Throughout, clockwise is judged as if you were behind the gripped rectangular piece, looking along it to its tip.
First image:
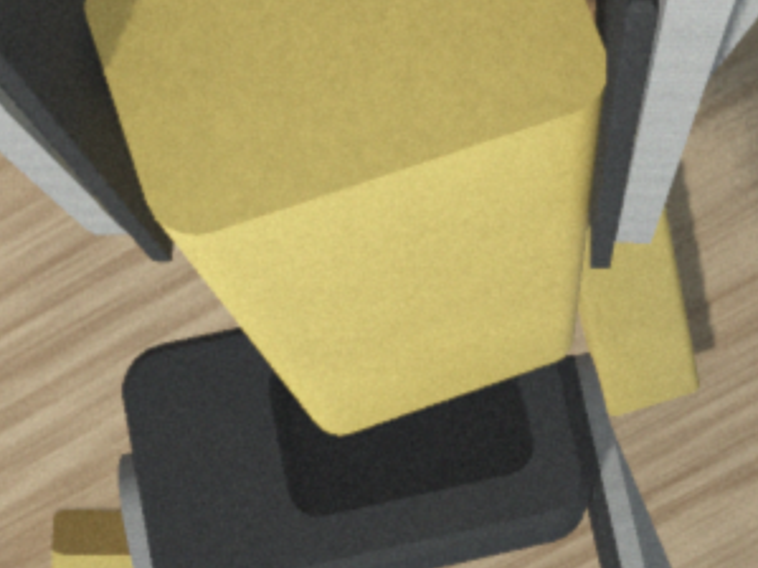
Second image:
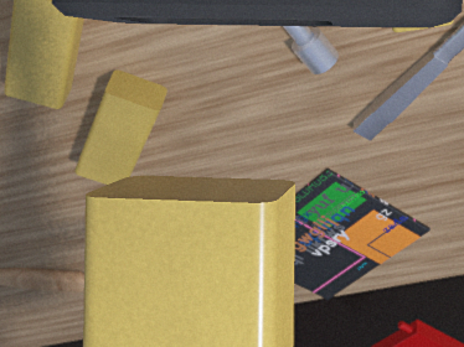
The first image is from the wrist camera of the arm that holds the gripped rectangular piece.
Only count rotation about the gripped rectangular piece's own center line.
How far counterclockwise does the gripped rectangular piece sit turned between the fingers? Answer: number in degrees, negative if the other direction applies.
20
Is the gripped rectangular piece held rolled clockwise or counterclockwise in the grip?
Counterclockwise
